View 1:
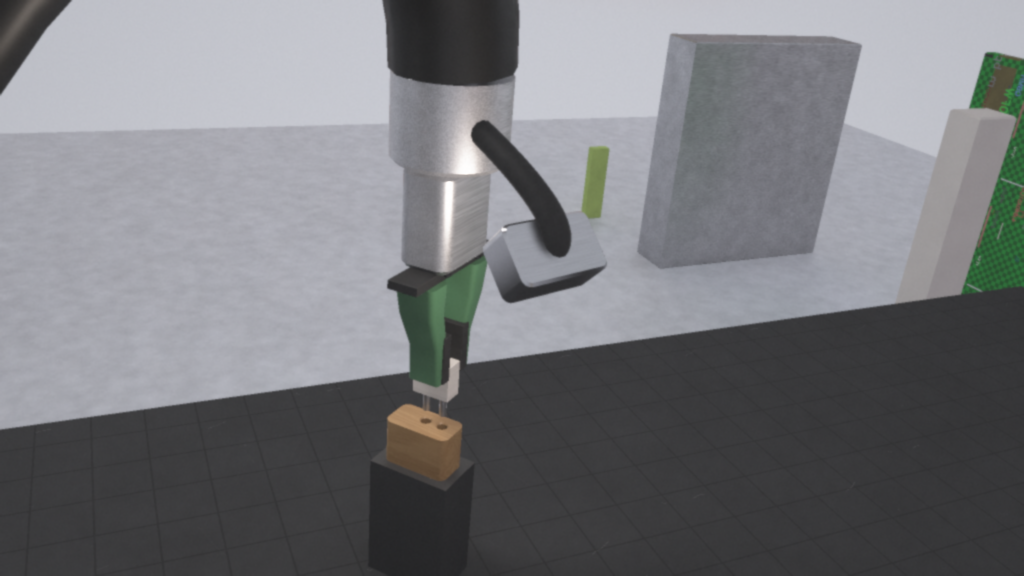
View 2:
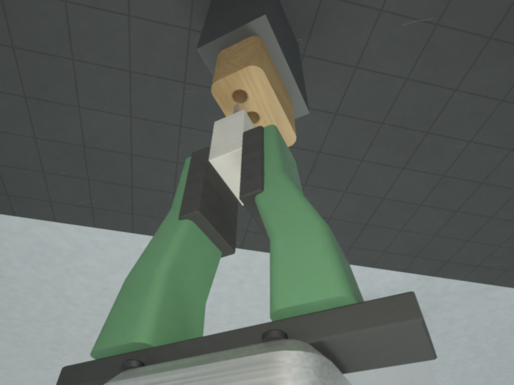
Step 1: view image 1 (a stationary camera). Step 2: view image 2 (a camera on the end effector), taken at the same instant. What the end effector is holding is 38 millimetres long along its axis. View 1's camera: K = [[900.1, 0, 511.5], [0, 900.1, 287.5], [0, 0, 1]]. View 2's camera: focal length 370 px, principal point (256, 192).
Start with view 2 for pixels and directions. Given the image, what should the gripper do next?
It's lined up and straight, so slide it straight in.
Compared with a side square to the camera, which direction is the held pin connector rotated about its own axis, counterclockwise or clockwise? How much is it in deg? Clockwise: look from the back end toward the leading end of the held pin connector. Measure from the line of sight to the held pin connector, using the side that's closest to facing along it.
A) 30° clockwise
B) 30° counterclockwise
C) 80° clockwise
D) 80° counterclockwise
B
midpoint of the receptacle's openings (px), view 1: (433, 423)
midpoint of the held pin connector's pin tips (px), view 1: (434, 412)
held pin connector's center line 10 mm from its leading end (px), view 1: (435, 398)
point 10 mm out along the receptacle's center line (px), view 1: (434, 409)
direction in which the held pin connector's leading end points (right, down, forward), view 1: [-0.07, 0.91, 0.41]
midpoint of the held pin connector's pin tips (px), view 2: (245, 118)
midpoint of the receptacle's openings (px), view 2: (246, 108)
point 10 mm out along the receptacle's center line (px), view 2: (245, 121)
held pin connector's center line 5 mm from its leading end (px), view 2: (245, 125)
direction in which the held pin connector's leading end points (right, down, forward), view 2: [0.01, -0.70, 0.71]
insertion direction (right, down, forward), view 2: [0.01, -0.70, 0.71]
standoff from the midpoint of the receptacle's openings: 8.3 mm
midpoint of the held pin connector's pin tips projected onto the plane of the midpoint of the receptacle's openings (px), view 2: (246, 108)
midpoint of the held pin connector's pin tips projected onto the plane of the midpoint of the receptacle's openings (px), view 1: (433, 423)
